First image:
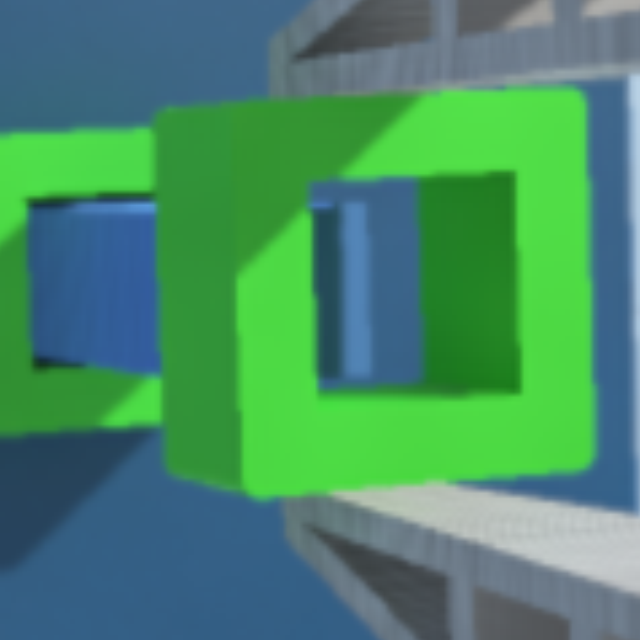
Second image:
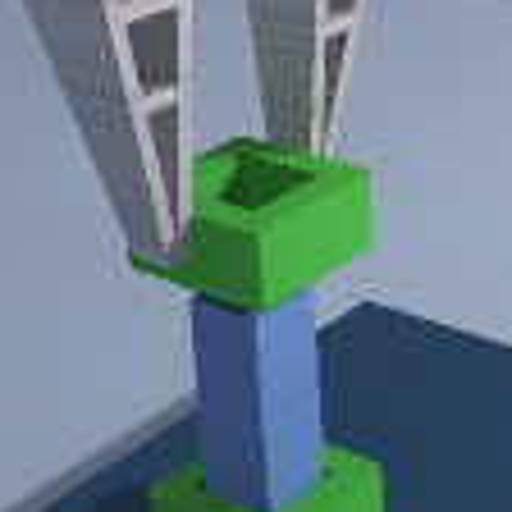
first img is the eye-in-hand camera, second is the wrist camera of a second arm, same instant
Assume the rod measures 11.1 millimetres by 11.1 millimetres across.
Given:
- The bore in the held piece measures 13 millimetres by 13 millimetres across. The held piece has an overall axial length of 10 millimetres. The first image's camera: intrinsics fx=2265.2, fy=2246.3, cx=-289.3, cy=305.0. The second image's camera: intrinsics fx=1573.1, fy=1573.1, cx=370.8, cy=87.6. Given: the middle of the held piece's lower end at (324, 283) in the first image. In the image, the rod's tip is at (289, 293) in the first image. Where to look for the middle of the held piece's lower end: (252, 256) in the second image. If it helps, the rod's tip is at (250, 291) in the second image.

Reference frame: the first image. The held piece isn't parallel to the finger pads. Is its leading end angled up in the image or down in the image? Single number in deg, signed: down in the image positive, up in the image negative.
0
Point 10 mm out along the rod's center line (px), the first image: (371, 300)
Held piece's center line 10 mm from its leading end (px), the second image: (247, 183)
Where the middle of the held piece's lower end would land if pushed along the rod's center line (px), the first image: (288, 281)
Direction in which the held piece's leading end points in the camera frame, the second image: [0.04, 0.94, 0.34]
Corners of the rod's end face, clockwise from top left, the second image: (188, 298), (247, 264), (312, 285), (255, 320)
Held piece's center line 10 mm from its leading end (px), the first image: (413, 289)
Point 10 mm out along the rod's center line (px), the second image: (245, 219)
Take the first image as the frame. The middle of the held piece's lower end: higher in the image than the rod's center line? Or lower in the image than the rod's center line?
Higher
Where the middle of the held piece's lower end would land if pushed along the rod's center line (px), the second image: (255, 289)
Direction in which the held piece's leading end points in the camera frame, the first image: [-0.24, -0.04, 0.97]
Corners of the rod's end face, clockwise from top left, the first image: (205, 210), (366, 202), (371, 375), (211, 386)
